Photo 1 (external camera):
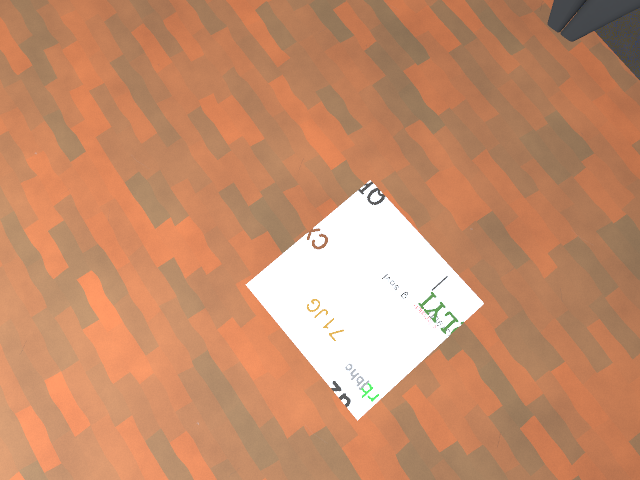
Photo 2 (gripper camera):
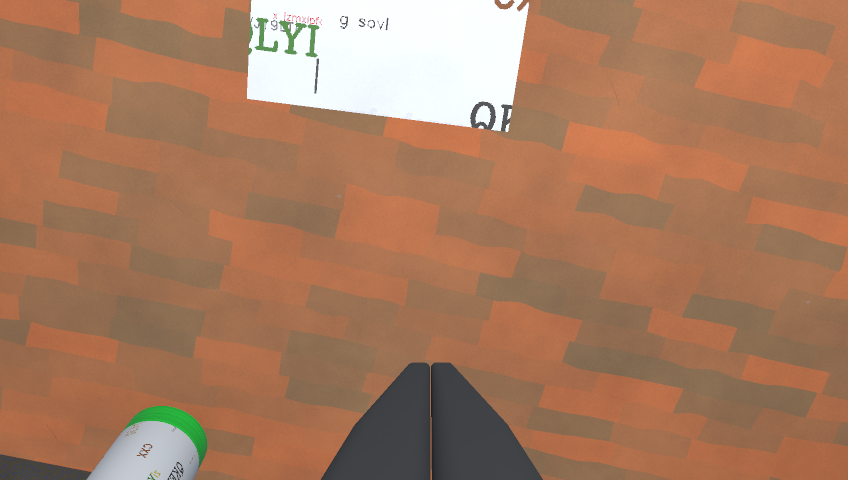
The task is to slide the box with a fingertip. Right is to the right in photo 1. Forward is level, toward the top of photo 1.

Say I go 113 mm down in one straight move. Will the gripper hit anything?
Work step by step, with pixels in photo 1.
Path of the gripper's tip: [562, 29] to [451, 161]
Height above the table: 195 mm to 83 mm
Nothing is in the way.
Answer: No
